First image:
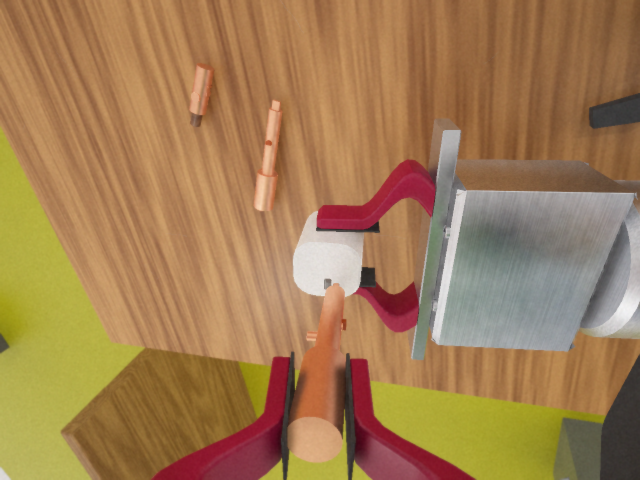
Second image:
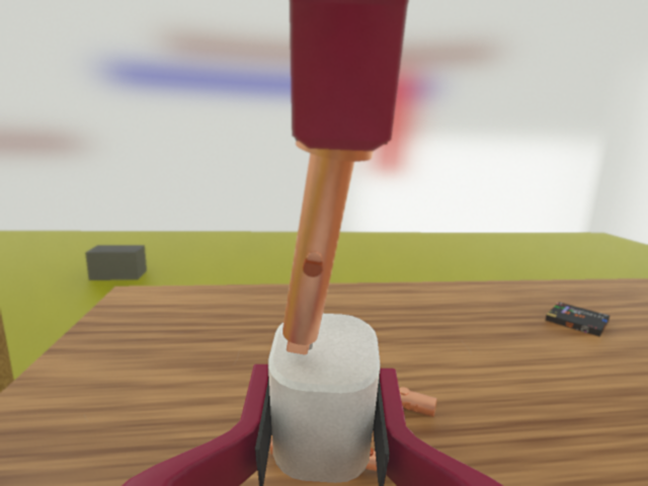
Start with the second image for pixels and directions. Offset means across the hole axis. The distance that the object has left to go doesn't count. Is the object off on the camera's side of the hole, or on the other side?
the camera's side
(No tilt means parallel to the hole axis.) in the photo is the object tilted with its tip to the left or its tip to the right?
left
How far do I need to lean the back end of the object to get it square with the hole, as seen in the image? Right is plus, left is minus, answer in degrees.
-8°
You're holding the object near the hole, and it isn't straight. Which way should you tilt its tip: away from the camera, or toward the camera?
toward
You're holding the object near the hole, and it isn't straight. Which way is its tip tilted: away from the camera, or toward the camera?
away
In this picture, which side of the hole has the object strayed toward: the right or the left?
It has strayed toward the left.
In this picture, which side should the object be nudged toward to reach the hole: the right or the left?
It should be nudged toward the right.
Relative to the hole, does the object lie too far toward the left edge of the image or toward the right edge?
It lies too far toward the left edge.
